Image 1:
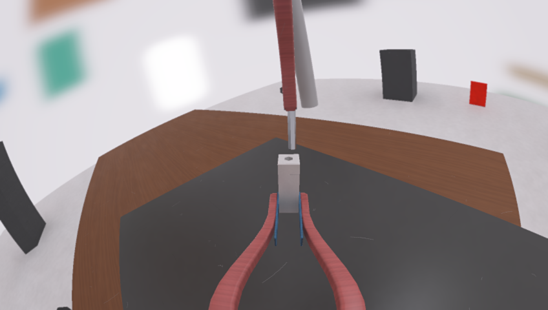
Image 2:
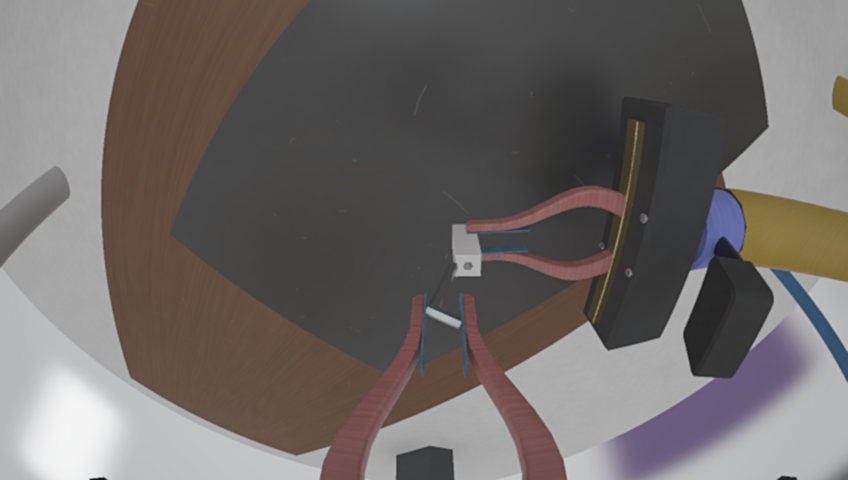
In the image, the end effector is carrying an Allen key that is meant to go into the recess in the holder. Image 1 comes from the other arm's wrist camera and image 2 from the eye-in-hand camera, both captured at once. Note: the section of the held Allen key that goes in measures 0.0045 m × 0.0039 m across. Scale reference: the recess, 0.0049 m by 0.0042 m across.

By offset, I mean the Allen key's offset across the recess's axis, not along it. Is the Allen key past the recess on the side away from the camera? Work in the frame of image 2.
No
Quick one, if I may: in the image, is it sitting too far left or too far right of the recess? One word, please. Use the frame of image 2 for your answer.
left
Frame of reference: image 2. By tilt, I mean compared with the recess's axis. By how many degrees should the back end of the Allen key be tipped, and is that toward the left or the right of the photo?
16°, toward the right.
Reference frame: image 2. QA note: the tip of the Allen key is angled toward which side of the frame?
Right
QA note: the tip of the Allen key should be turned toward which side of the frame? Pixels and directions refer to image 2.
Left
